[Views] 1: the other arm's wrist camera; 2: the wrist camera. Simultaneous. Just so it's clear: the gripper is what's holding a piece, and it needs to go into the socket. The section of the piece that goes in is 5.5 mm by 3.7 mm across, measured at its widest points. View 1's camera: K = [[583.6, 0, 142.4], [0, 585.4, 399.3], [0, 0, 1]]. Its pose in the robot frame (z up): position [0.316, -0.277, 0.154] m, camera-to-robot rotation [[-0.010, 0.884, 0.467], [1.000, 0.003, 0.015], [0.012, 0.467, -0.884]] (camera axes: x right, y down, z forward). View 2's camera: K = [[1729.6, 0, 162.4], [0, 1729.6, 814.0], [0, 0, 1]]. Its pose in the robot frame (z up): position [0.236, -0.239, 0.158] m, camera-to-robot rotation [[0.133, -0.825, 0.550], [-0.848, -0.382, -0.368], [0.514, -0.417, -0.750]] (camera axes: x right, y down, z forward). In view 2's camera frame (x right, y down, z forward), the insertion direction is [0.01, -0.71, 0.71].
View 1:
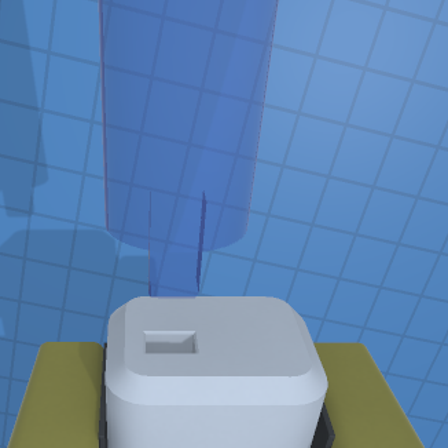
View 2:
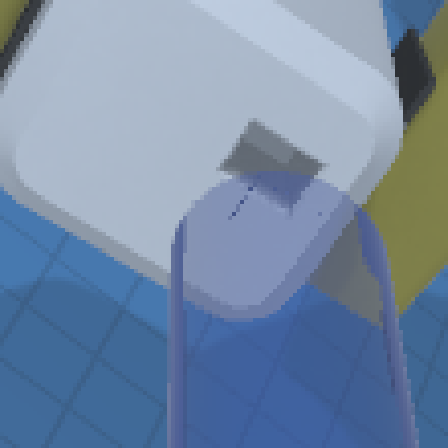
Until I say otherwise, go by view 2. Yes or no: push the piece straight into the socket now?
Yes. It's lined up and straight, so push it straight in.
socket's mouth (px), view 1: (170, 341)
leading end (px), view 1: (172, 290)
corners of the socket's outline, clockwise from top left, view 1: (145, 332), (193, 332), (196, 352), (146, 352)
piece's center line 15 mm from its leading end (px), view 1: (179, 153)
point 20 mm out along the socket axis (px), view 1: (179, 175)
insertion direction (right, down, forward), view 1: [-0.01, 0.75, 0.66]
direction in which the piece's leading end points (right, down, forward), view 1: [-0.01, 0.75, 0.66]
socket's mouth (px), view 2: (271, 169)
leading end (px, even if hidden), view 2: (276, 215)
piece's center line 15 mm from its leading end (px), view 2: (284, 327)
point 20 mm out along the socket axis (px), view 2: (282, 310)
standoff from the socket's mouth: 7 mm
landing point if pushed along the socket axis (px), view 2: (272, 169)
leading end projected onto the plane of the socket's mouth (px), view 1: (169, 341)
